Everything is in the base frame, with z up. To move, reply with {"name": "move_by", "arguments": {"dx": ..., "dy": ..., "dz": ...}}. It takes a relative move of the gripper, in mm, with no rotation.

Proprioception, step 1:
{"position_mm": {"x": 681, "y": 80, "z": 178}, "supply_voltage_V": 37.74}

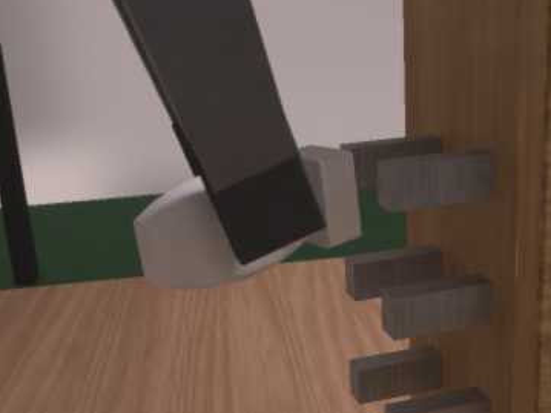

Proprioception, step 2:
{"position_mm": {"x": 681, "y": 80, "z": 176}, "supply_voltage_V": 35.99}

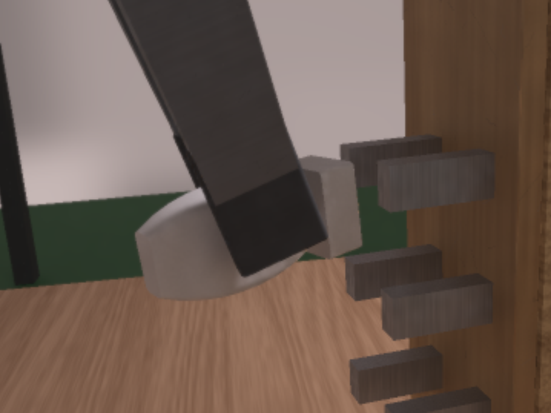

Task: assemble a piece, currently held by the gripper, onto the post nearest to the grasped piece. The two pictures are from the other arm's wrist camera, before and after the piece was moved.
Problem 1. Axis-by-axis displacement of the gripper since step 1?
{"x": 0, "y": 0, "z": -2}
